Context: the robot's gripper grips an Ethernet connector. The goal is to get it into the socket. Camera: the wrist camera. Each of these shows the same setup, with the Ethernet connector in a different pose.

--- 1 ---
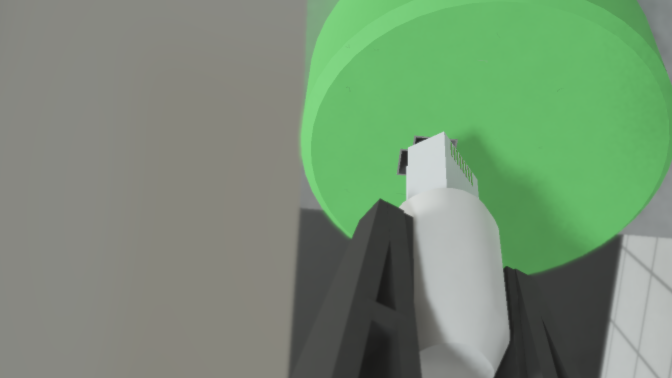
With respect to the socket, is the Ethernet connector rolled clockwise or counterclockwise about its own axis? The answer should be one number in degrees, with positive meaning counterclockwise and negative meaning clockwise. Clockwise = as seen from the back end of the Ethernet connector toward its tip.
36
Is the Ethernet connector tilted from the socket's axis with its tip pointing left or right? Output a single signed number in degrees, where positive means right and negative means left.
0
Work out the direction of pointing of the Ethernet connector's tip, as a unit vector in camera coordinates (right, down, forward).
[0.00, -0.69, 0.73]

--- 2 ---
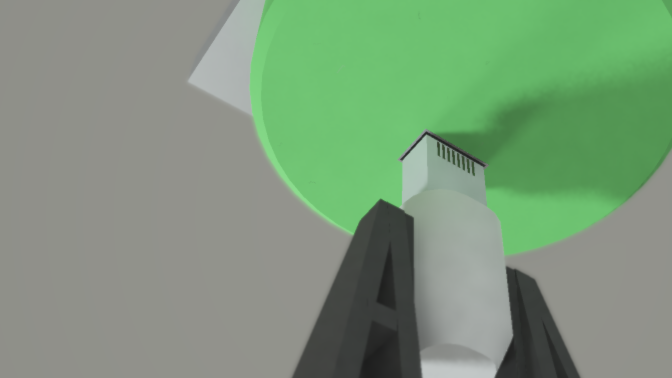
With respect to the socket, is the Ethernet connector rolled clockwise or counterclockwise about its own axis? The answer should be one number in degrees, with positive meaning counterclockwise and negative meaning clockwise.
0
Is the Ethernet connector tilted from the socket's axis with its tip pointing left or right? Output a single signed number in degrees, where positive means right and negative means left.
0
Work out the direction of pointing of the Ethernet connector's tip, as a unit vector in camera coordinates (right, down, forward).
[0.00, -0.69, 0.73]

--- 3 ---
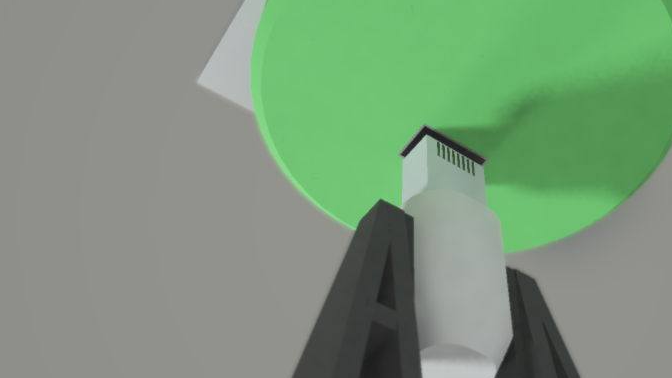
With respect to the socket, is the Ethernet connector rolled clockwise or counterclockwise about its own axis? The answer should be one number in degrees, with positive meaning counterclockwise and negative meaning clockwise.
-2
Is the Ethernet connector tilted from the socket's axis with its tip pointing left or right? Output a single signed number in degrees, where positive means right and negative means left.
-2
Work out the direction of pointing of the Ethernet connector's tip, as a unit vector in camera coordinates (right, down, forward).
[0.00, -0.69, 0.73]

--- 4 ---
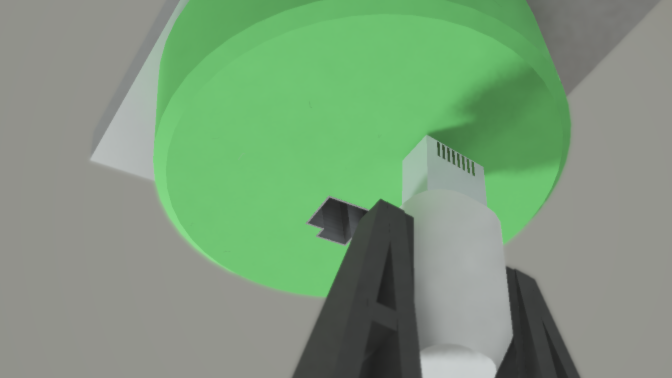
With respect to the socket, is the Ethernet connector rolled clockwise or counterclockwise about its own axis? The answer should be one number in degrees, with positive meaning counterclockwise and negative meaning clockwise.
-1
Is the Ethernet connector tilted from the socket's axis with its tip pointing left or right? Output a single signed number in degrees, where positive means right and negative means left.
8
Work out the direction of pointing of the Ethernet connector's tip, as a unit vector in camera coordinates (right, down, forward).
[0.00, -0.69, 0.73]

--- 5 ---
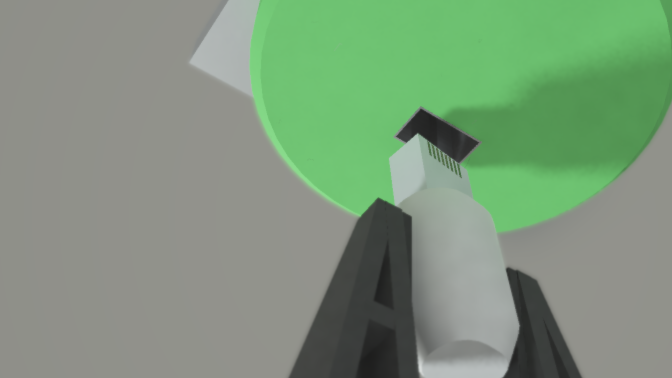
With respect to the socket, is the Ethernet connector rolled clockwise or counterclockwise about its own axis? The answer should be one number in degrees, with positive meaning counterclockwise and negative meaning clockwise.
-9
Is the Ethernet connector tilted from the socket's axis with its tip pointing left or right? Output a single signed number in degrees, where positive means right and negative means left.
-6
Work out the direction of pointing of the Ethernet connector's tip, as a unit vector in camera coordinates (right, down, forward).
[-0.10, -0.68, 0.73]

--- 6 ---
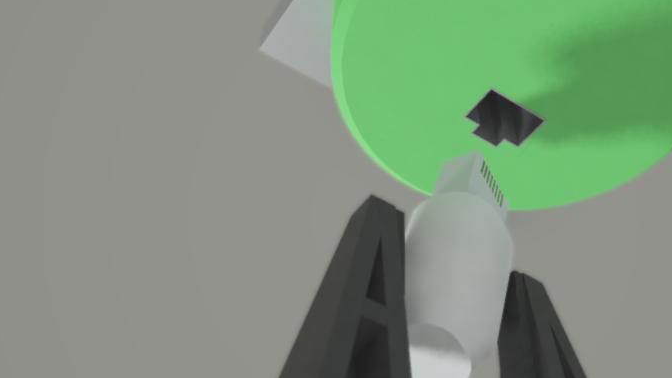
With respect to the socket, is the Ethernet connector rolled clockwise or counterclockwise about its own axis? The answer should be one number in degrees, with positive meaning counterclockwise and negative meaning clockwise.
-24
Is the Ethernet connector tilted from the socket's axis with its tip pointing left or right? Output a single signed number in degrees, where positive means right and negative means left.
12
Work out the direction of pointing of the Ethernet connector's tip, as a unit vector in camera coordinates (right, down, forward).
[0.20, -0.57, 0.80]

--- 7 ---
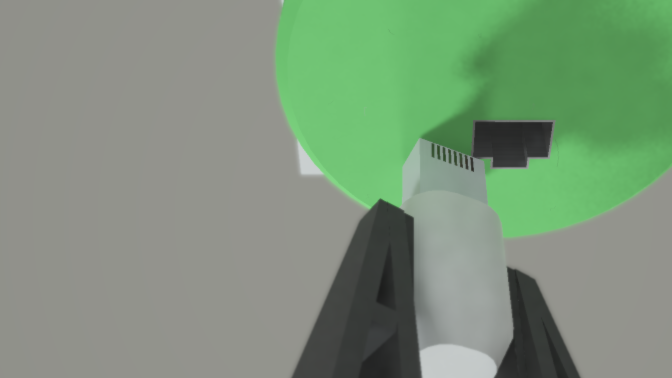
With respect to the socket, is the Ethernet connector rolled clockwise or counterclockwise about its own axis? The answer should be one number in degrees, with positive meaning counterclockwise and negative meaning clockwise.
-24
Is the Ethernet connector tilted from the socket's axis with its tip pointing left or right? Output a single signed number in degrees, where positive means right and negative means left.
0
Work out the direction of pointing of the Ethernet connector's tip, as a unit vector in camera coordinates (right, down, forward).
[0.00, -0.69, 0.73]

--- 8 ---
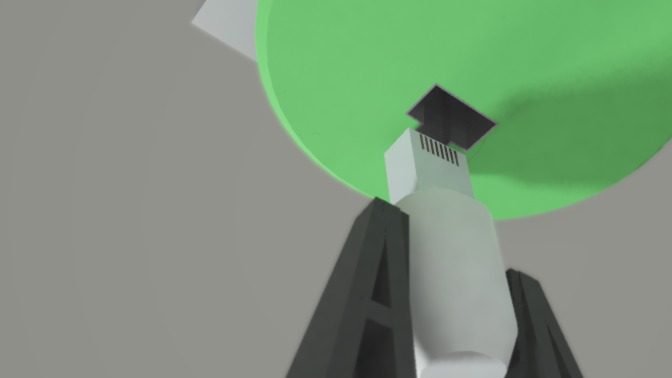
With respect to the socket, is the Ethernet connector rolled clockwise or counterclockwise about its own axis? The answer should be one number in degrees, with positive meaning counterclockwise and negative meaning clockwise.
1
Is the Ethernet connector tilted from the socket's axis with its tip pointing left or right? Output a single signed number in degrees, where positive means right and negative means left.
-8
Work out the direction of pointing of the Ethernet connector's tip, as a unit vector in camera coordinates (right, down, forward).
[-0.11, -0.74, 0.66]
